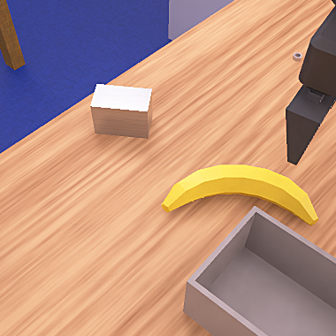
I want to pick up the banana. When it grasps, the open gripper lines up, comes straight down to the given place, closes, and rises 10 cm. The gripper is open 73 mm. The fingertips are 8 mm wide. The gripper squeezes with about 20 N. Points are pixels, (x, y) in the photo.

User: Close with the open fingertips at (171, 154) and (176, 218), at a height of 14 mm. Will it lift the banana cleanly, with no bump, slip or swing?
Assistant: No.
